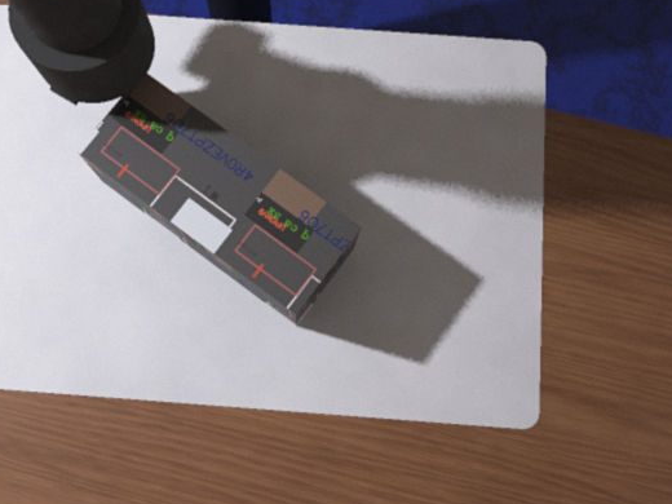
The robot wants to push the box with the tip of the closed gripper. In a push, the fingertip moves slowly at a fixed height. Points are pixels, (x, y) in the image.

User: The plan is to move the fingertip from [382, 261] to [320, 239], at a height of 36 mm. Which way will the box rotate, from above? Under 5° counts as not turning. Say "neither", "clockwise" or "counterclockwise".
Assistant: neither
